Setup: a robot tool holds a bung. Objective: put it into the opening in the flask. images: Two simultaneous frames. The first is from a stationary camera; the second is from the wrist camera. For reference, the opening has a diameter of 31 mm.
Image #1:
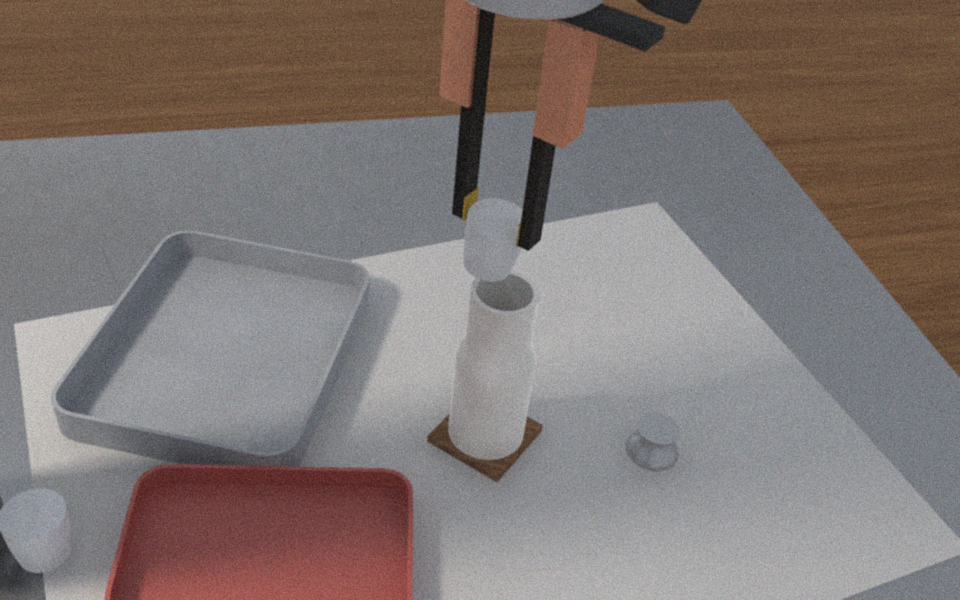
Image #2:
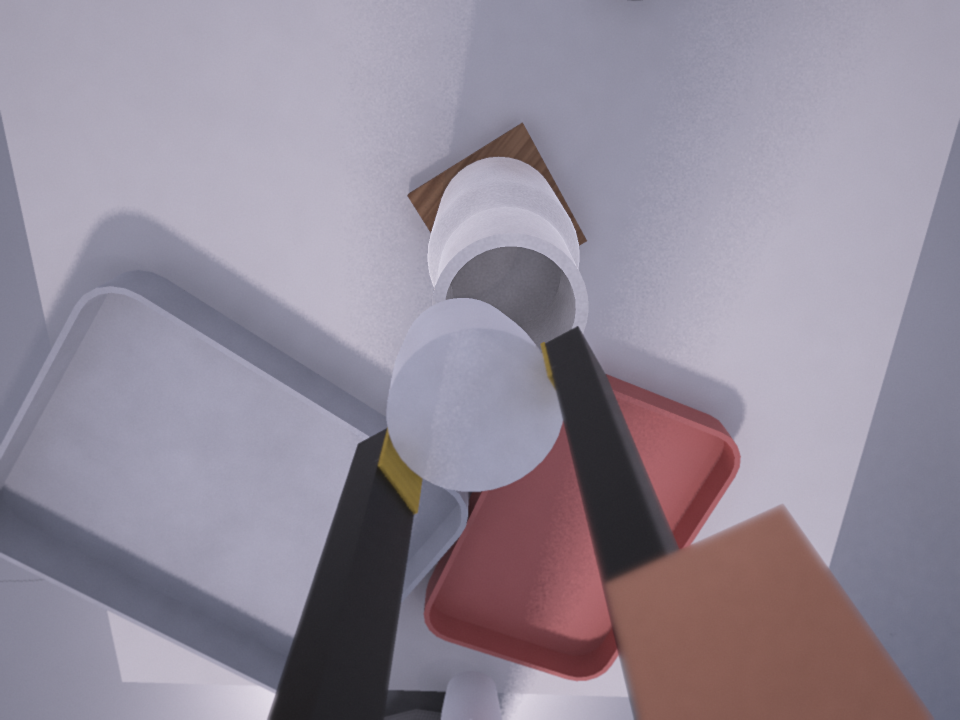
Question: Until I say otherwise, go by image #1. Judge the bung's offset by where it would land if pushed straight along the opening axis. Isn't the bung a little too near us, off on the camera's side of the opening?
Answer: No
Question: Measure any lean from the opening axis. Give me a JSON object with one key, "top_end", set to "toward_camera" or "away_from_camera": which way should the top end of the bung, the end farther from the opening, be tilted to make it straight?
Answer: {"top_end": "away_from_camera"}
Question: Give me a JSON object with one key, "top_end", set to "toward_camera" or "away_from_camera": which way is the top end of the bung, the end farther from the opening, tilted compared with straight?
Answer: {"top_end": "toward_camera"}
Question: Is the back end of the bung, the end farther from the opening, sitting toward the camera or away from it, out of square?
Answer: Toward the camera
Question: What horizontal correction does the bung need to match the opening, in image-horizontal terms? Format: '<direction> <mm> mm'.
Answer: right 11.0 mm
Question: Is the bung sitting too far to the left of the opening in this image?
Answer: Yes
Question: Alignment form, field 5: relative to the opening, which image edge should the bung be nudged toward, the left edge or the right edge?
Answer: Right edge
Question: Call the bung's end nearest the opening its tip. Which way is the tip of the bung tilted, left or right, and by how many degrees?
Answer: Left, 6 degrees
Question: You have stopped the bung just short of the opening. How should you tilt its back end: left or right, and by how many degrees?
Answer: Left, 6°
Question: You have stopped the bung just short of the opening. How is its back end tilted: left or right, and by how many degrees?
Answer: Right, 6°
